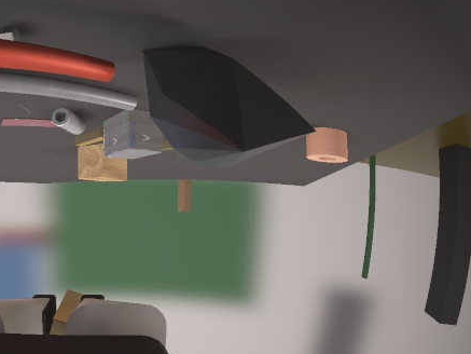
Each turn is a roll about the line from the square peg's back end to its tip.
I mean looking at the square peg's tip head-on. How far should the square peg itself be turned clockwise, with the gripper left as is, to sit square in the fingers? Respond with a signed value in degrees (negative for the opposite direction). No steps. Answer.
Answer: 18
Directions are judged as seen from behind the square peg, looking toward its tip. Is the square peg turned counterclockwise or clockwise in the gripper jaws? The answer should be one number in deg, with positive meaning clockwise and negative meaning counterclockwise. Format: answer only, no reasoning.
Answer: 18
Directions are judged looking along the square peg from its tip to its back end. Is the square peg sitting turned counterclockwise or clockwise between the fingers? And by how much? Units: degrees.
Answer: counterclockwise, 18°
